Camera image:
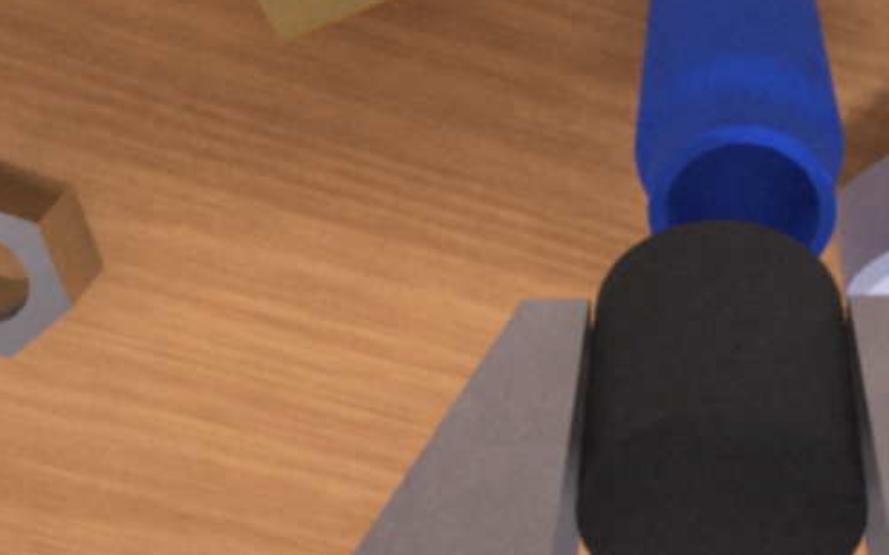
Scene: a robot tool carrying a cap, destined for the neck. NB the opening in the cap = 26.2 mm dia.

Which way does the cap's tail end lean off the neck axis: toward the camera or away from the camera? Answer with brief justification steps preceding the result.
Leading end at [718, 318]
30 mm back along its center line: [721, 512]
If it were straight, that would be at [721, 480]
The difference has a component of 34.5 px away from the camera
At about 8.13 px/mm, that's 34.5 / 8.13 = 4.2 mm
Its tail end leans asin(4.2 / 30) = 8° that way, so its leading end points toward the camera
Final answer: Away

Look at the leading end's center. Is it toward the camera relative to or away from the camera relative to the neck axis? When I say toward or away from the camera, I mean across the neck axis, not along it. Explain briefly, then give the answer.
Leading end at [718, 318], neck at [742, 214]
Gap along the axis ≈ 21.0 mm
Pushed straight on, it lands at [717, 233]
Its miss has a component of 18.6 px away from the camera
Scale that way ≈ 6.91 px/mm
Offset = 18.6 / 6.91 = 2.7 mm
Final answer: Away
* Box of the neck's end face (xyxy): [651, 131, 833, 292]
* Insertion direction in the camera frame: [0.01, -0.47, 0.88]
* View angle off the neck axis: 27°
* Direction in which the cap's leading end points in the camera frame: [0.01, -0.59, 0.80]
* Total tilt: 8°
